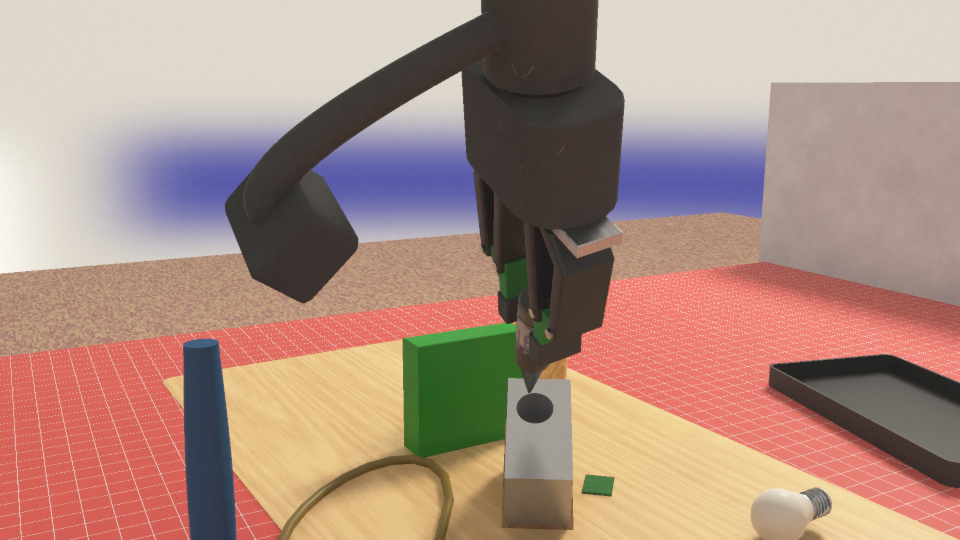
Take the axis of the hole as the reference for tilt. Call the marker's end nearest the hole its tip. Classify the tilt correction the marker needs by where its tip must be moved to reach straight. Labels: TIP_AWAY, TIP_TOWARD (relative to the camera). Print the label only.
TIP_TOWARD
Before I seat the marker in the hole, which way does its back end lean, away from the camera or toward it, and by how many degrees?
Toward the camera, by 13 degrees.
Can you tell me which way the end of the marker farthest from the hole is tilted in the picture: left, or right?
Right
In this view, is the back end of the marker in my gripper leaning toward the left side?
No
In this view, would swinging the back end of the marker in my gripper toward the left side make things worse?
No
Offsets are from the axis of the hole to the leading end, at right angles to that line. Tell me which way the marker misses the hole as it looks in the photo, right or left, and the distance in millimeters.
Left, 3 millimeters
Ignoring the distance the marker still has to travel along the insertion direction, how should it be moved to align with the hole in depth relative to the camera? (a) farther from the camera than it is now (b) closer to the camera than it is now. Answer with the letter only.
a
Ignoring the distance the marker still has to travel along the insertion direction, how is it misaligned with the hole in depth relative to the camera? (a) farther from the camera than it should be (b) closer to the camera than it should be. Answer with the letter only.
b
